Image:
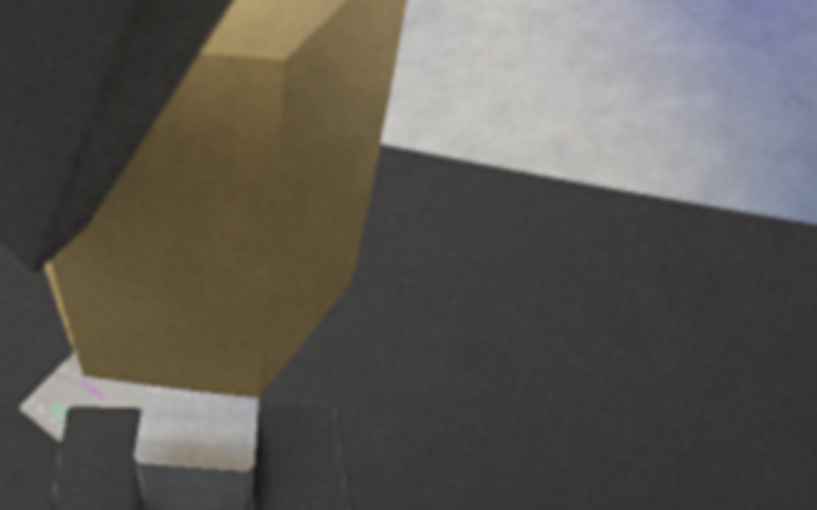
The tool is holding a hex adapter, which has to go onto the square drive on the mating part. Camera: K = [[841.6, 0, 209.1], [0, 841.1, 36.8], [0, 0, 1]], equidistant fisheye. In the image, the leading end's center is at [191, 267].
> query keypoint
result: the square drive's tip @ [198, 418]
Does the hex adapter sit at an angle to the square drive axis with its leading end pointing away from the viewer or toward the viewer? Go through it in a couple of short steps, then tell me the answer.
Leading end at [191, 267]
20 mm back along its center line: [184, 109]
If it were straight, that would be at [183, 85]
The difference has a component of 22.3 px toward the viewer
At about 8.29 px/mm, that's 22.3 / 8.29 = 2.7 mm
Its back end leans asin(2.7 / 20) = 8° that way, so its leading end points away from the viewer
Answer: Away

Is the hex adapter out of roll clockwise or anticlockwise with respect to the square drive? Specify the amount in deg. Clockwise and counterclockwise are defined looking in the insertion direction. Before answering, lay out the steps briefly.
Across its leading end, its midline runs from [47, 249] to [341, 281]
Matched to the square drive, that would run from [46, 254] to [341, 276]
So it's rolled about 3° clockwise
Answer: 3° clockwise

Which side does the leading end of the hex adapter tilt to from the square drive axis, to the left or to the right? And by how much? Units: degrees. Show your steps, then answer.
Leading end at [191, 267]
20 mm back along its center line: [184, 109]
If it were straight, that would be at [183, 85]
The difference has a component of 0.0 px to the right
At about 13.88 px/mm, that's 0.0 / 13.88 = 0.0 mm
Its back end leans asin(0.0 / 20) = 0° that way
Answer: 0°
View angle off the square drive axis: 31°
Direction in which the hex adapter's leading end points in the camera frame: [0.01, 0.76, 0.65]
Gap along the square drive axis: 25.6 mm
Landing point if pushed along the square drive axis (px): [198, 417]
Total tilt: 8°
